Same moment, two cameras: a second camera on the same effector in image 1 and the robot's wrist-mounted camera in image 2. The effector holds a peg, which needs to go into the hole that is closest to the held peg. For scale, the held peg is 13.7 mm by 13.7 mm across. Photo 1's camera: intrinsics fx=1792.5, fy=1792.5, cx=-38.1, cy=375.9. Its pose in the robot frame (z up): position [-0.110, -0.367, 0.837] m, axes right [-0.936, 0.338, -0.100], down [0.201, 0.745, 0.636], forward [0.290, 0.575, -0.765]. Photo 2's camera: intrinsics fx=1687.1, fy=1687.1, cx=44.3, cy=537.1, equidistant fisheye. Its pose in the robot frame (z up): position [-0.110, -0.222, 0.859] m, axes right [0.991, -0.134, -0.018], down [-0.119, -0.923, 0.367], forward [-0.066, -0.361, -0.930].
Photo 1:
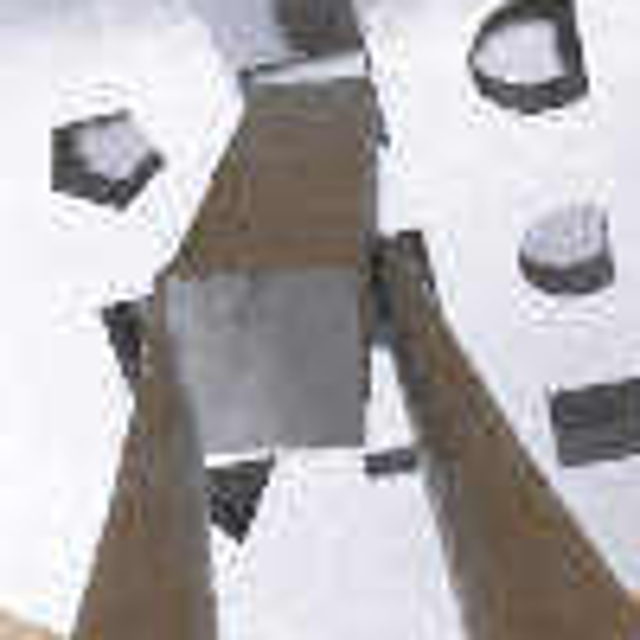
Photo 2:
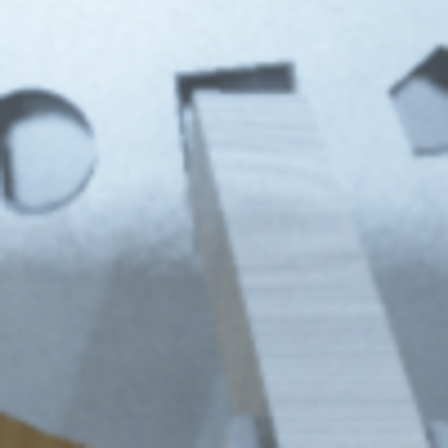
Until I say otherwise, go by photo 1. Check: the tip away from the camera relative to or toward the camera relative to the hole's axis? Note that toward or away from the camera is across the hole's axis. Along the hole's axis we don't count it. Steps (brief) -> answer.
Tip at (318, 138), hole at (314, 109)
Gap along the axis ≈ 8.1 mm
Pushed straight in, it lands at (315, 101)
Its miss has a component of 7.1 px toward the camera
Scale that way ≈ 7.14 px/mm
Offset = 7.1 / 7.14 = 1.0 mm
=> Toward
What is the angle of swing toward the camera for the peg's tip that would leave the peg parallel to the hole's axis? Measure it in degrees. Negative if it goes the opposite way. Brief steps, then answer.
Tip at (318, 138)
50 mm back along its center line: (293, 243)
If it were straight, that would be at (345, 417)
The difference has a component of 154.0 px toward the camera
At about 8.39 px/mm, that's 154.0 / 8.39 = 18.4 mm
Its tail end leans asin(18.4 / 50) = 22° that way, so its tip points away from the camera
=> 22
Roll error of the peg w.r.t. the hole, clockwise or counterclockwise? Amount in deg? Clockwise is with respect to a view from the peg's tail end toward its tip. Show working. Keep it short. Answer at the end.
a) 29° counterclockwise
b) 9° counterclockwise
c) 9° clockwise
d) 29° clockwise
Across its tip, its midline runs from (259, 143) to (378, 132)
Matched to the hole, that would run from (261, 151) to (377, 124)
So it's rolled about 9° clockwise
=> c
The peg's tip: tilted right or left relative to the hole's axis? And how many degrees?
4° right
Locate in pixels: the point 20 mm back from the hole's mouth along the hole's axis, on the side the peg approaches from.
(323, 202)
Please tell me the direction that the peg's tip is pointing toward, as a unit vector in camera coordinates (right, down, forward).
[0.23, -0.32, 0.92]
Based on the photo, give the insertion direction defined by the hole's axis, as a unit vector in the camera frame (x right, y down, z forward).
[0.10, -0.64, 0.76]
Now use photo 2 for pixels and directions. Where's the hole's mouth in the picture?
(240, 126)
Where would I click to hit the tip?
(245, 143)
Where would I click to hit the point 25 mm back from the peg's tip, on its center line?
(277, 256)
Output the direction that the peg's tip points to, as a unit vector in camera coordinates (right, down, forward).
[-0.04, -0.68, 0.73]
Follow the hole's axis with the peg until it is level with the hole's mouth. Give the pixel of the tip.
(239, 133)
